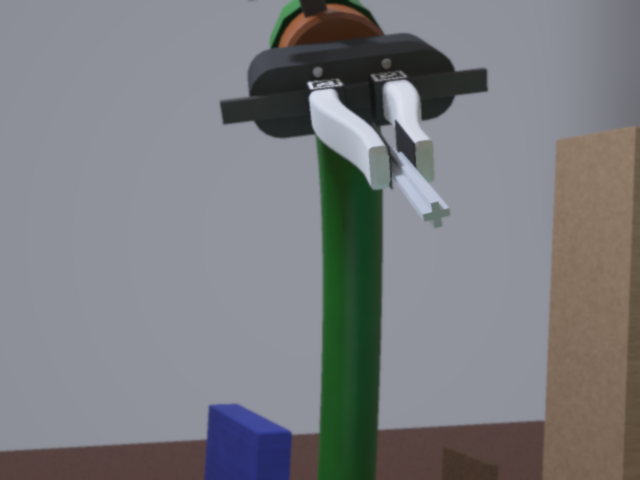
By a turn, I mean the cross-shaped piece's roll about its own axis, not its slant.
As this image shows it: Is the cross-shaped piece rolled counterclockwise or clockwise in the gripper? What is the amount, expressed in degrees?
counterclockwise, 6°

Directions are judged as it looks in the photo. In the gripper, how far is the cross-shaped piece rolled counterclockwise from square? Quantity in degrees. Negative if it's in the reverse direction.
6

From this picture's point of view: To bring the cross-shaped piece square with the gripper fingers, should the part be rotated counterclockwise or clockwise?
clockwise

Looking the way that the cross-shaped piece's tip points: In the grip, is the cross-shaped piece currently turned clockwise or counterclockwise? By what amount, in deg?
clockwise, 6°
